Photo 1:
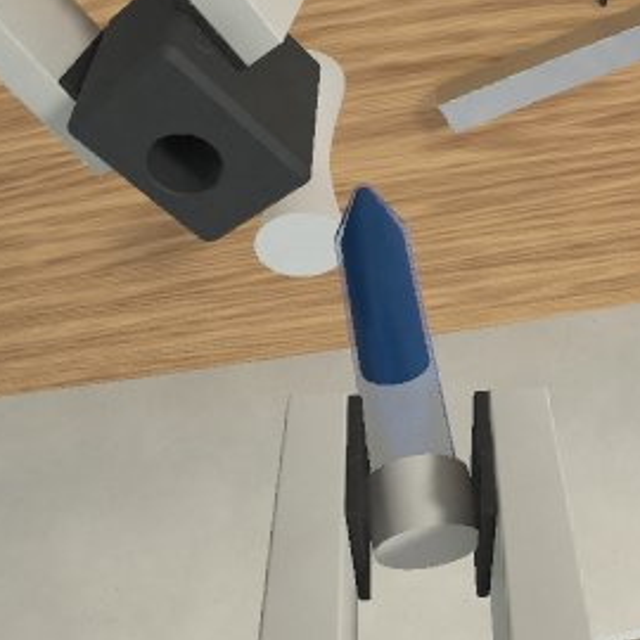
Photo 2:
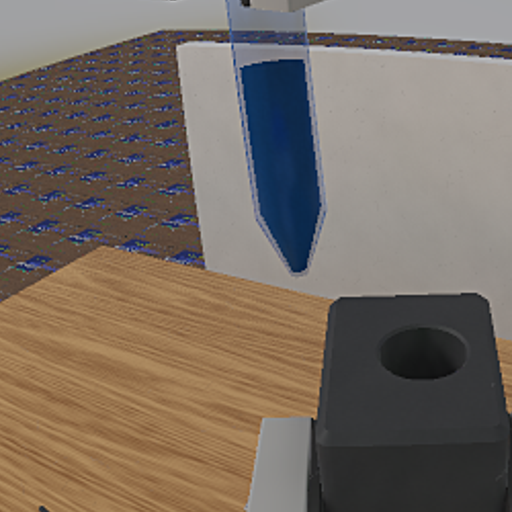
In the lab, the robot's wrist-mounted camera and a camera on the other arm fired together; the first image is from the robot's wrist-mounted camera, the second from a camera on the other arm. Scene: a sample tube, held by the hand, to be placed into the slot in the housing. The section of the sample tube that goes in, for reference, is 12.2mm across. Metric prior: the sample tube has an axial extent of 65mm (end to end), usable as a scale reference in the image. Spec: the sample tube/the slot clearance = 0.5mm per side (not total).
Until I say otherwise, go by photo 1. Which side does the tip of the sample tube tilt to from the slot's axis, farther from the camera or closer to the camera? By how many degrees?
closer, 4°
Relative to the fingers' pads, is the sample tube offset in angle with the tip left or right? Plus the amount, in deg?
left, 8°
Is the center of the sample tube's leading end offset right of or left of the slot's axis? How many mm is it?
right, 30.5 mm
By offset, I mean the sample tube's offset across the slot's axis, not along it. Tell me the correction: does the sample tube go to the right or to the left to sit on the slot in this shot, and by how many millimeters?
To the left, 30.5 millimeters
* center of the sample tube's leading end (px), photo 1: (362, 188)
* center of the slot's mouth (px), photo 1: (184, 166)
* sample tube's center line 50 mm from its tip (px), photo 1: (410, 448)
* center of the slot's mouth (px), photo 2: (423, 350)
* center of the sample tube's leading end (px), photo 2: (299, 273)
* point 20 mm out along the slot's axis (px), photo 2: (420, 232)
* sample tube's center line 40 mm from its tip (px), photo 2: (269, 40)
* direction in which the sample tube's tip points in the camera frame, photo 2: [0.09, 0.92, 0.39]
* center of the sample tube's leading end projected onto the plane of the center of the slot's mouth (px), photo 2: (299, 275)
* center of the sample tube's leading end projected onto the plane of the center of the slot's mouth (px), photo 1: (362, 187)
